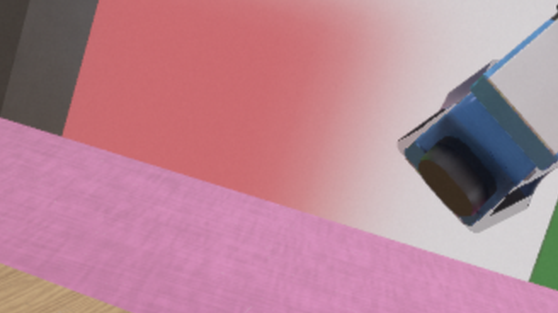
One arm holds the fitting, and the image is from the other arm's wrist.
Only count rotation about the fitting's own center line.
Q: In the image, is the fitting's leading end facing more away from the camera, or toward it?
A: Toward
